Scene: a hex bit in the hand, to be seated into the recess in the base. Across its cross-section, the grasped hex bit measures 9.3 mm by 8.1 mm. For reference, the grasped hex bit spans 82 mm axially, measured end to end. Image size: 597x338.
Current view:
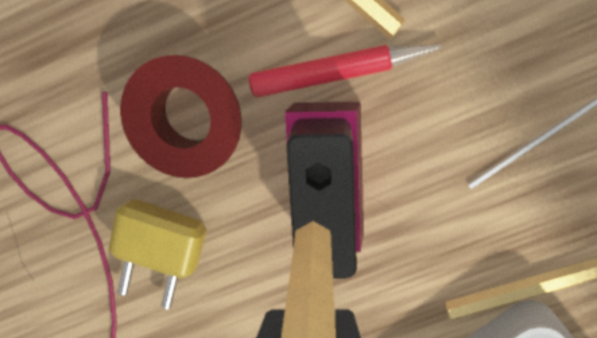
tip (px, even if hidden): (313,239)

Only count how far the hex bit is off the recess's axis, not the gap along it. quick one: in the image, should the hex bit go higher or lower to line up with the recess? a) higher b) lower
b

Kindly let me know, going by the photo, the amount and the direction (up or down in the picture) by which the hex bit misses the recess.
Up, 1.1 mm

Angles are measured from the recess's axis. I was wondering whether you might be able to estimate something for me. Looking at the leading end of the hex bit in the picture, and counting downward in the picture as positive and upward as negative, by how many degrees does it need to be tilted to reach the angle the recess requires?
-3°

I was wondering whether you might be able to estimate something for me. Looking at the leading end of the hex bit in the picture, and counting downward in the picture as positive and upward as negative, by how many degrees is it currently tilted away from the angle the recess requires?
+3°

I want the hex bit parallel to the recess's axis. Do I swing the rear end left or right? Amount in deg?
left, 1°
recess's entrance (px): (318,176)
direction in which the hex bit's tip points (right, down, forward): [-0.09, -0.33, 0.94]
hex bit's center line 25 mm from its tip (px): (312,270)

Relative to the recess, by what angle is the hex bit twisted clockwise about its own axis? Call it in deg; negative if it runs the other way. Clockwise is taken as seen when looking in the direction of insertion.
2
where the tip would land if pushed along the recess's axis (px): (318,173)
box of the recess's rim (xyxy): [305, 162, 331, 190]
